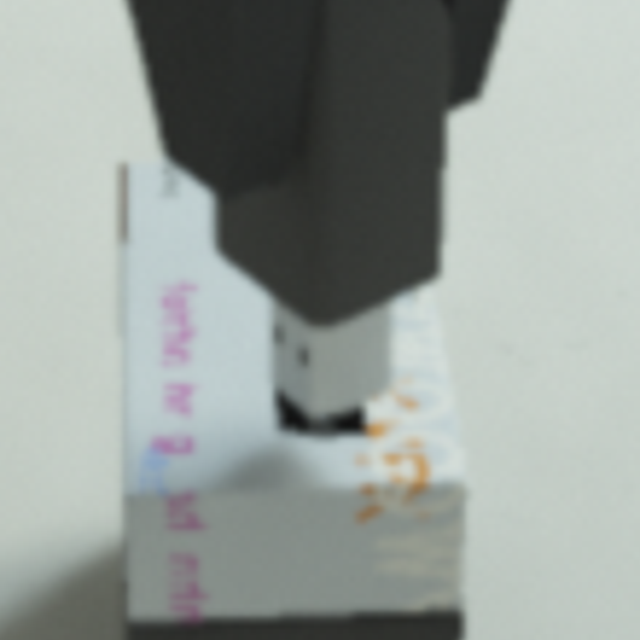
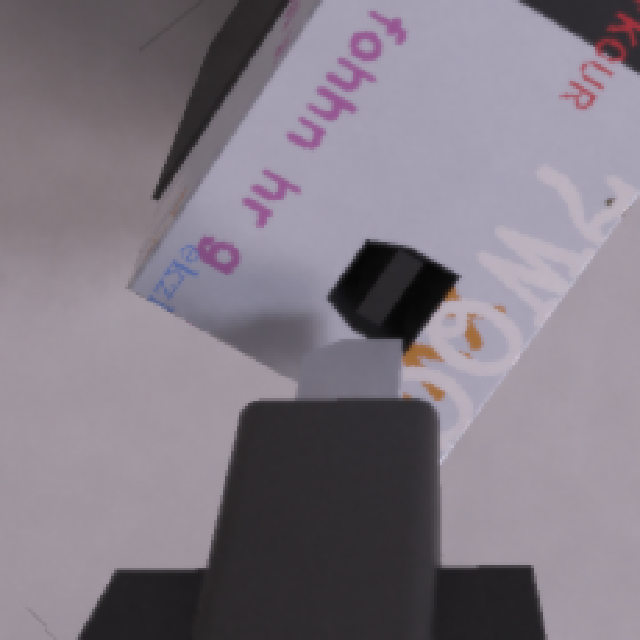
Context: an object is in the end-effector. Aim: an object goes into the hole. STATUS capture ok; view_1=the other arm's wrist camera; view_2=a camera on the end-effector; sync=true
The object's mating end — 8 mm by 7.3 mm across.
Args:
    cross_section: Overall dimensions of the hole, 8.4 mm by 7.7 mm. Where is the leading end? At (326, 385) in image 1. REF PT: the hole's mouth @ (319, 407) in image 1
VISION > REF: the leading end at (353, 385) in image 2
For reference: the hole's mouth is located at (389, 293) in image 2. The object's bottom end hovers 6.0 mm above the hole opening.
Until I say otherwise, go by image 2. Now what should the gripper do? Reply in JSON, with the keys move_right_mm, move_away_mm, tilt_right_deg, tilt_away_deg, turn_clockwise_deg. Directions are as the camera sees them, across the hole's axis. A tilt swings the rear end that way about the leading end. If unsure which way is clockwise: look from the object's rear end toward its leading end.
{"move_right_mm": 1.9, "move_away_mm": -4.3, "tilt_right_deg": 0, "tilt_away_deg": 0, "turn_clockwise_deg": 33}
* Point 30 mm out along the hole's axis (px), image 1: (320, 105)
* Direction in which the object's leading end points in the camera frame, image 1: [0.05, 0.76, 0.65]
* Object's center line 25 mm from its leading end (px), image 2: (326, 629)
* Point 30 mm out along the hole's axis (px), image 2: (366, 558)
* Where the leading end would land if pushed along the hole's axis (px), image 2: (359, 340)
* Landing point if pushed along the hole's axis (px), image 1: (326, 441)
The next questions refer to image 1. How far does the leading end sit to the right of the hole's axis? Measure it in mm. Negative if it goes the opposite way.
1
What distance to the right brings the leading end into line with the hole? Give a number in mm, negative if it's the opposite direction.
-1
